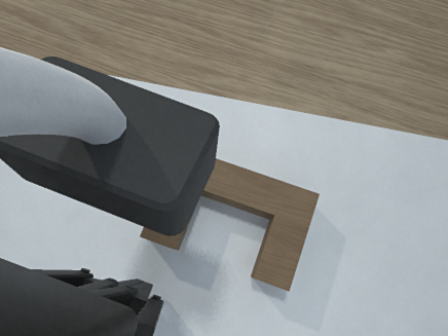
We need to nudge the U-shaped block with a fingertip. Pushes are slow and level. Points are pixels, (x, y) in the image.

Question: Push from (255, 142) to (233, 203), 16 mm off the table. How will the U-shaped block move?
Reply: It slides along with almost no turn.
